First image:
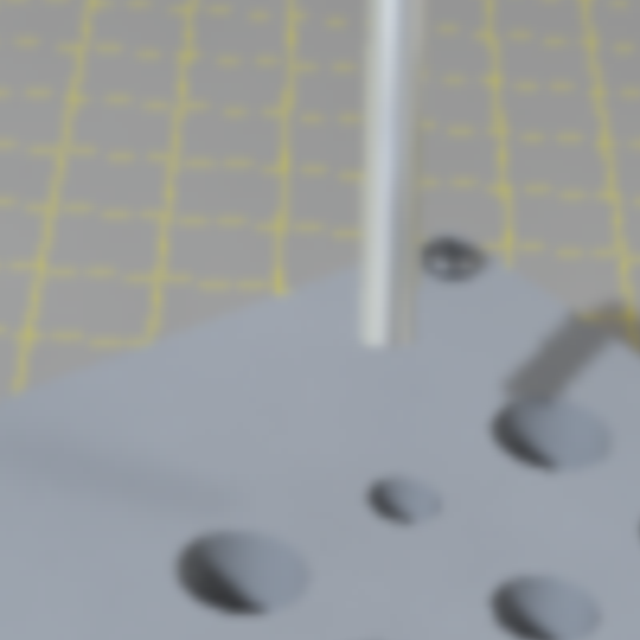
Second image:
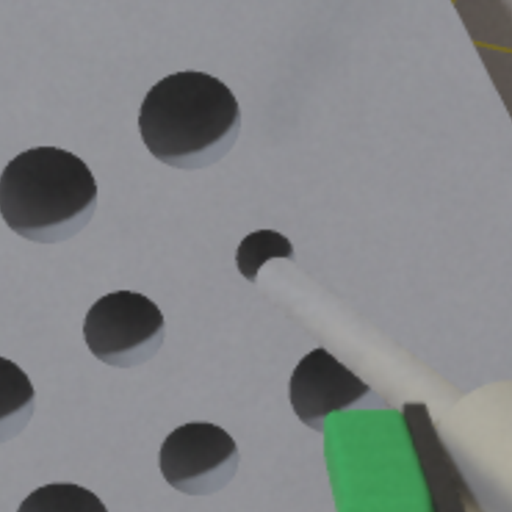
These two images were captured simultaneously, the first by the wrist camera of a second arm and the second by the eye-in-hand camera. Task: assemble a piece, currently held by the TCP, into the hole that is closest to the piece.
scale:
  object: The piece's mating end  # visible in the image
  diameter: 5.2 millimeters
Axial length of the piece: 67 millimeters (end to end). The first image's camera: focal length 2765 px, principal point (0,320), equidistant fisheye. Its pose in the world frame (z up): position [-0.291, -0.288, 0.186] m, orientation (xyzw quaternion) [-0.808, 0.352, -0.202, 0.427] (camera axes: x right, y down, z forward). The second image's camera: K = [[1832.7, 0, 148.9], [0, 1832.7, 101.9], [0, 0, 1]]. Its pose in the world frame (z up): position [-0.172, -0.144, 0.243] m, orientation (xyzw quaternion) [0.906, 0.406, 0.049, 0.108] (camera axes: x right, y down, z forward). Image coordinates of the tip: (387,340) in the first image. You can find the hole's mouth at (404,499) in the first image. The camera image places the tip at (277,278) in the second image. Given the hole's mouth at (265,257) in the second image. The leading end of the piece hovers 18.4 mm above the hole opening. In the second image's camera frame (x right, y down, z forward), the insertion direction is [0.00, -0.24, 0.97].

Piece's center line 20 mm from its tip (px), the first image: (393,123)
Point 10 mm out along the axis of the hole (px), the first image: (415,414)
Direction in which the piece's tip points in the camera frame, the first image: [0.00, 0.97, 0.25]
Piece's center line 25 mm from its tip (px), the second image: (376,358)
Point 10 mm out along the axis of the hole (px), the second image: (270,284)
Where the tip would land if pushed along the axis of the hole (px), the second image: (266,229)
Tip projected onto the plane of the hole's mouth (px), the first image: (366,501)
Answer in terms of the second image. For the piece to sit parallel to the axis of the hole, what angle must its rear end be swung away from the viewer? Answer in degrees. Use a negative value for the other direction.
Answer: -5
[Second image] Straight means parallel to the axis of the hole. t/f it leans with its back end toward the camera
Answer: false
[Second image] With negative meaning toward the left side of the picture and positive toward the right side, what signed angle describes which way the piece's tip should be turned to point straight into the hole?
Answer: +19°
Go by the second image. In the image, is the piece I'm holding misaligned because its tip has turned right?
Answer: No
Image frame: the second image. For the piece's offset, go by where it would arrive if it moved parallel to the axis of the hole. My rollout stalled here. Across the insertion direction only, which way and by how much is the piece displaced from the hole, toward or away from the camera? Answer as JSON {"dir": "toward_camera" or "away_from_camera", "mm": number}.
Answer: {"dir": "toward_camera", "mm": 4}
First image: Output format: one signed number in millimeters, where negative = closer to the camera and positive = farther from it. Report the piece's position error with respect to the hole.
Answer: -1
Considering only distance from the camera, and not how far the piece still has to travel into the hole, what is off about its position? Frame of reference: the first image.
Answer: It is too close to the camera
